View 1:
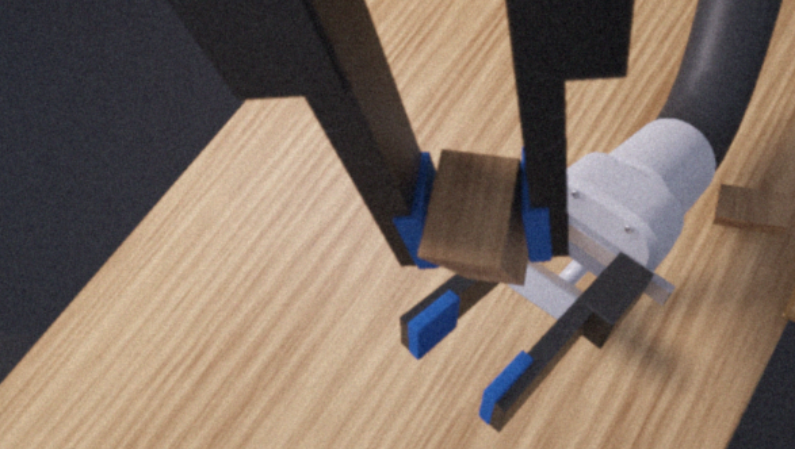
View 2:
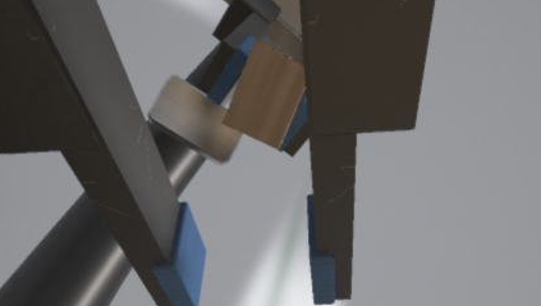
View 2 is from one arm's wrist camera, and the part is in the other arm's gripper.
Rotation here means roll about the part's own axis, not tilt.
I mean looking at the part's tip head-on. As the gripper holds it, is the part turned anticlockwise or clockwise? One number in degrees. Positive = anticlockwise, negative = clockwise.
12
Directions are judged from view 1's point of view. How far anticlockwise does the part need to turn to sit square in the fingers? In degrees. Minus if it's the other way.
12
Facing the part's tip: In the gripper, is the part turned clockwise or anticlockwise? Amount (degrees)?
anticlockwise, 12 degrees
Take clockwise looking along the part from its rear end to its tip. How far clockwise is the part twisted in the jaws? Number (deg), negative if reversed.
12
